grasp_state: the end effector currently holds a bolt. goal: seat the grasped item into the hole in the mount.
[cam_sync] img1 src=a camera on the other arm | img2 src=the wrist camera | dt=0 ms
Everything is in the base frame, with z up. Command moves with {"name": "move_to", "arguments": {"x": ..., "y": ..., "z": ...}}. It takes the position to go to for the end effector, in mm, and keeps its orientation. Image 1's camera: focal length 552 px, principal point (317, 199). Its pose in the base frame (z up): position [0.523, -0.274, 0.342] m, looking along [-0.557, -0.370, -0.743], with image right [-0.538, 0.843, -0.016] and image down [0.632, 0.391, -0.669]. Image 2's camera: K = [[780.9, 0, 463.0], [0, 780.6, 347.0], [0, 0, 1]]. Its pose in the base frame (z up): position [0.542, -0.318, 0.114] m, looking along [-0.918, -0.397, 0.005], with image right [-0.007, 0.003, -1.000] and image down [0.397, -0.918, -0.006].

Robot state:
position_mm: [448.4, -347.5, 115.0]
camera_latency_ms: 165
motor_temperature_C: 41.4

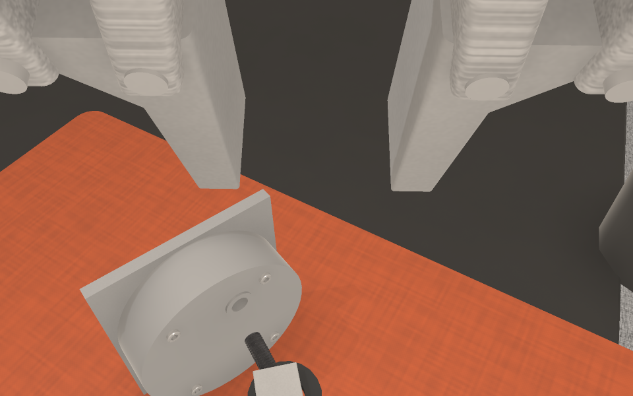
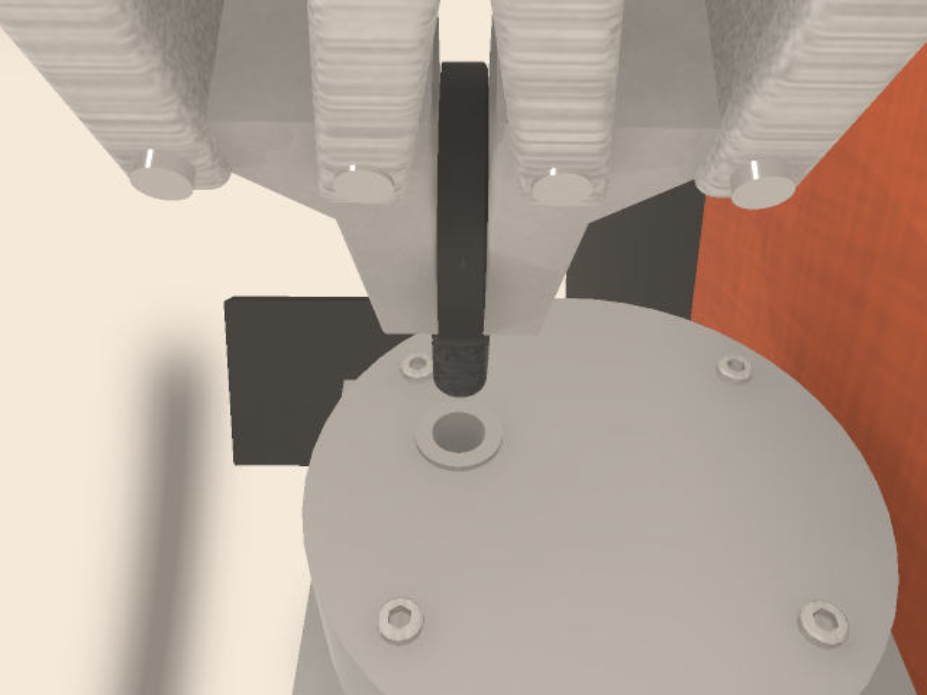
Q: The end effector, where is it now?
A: [448.4, -347.5, 115.0]

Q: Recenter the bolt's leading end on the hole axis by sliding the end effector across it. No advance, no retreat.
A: {"name": "move_to", "arguments": {"x": 444.1, "y": -345.9, "z": 115.3}}

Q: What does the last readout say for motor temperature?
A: 41.4 C
